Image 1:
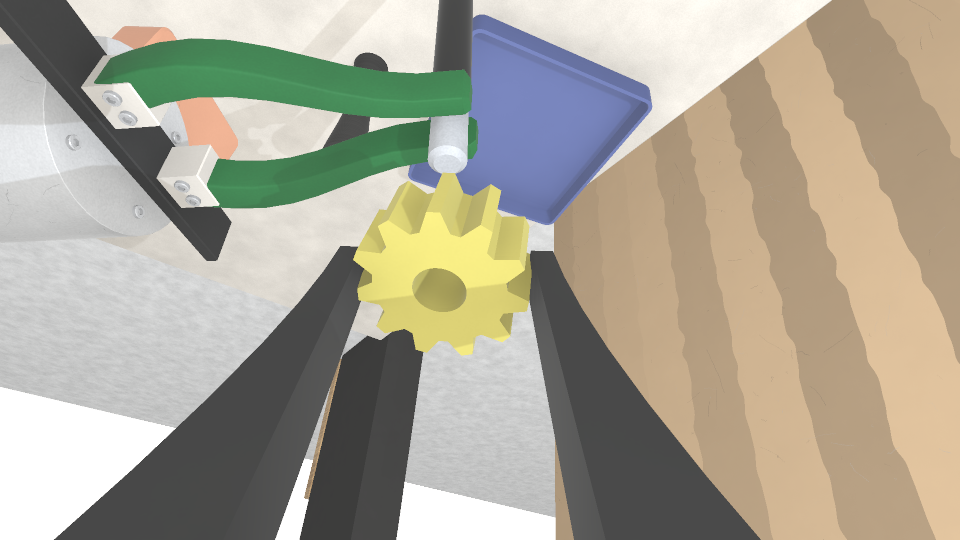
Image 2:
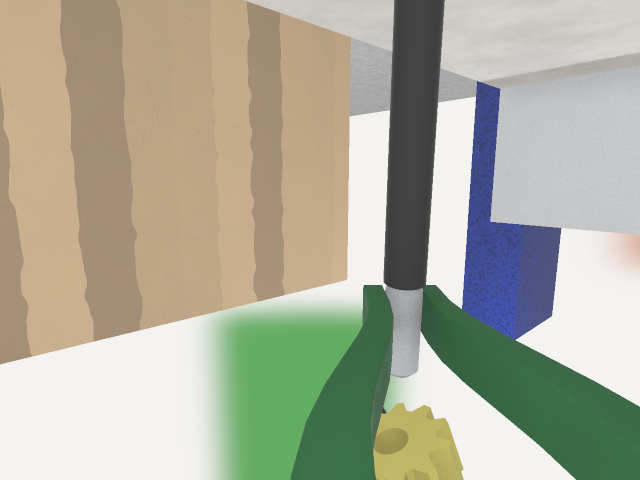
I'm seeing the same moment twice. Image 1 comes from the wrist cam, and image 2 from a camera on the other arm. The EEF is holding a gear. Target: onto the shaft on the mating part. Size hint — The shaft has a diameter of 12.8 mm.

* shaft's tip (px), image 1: (447, 164)
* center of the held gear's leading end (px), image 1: (452, 246)
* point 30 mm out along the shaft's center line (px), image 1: (443, 238)
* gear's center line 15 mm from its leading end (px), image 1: (443, 277)
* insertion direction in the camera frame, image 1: [0.01, -0.82, 0.57]
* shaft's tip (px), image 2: (399, 370)
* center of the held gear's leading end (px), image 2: (390, 440)
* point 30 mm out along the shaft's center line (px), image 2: (396, 441)
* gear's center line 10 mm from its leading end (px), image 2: (398, 462)
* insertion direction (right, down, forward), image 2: [0.00, -0.97, -0.23]
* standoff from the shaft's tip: 3.20 cm
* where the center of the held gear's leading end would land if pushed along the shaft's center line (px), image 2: (394, 367)
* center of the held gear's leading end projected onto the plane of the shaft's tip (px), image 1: (456, 167)
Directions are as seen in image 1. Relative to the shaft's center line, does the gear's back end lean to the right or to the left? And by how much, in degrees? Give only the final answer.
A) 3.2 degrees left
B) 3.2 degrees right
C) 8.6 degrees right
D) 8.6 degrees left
D
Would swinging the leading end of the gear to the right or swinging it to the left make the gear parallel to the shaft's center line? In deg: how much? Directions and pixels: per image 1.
8.6 degrees left
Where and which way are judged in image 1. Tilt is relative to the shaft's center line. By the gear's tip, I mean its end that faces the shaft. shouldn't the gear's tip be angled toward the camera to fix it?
yes
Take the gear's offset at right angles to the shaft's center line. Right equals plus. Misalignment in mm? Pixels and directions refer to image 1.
2.9 mm
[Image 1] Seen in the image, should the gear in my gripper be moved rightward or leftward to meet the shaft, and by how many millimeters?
Leftward, 2.9 mm
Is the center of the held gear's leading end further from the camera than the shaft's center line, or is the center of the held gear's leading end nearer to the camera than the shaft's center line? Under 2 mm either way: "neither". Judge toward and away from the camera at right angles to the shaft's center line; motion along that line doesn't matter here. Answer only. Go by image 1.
neither
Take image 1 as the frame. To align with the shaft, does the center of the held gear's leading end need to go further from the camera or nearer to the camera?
nearer
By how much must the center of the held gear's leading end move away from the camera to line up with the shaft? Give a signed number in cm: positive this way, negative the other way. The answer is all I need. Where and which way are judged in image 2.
-0.22
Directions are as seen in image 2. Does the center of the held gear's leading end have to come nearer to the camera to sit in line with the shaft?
yes
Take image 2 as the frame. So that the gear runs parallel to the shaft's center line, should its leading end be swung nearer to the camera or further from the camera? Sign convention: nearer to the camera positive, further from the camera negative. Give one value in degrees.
0.9
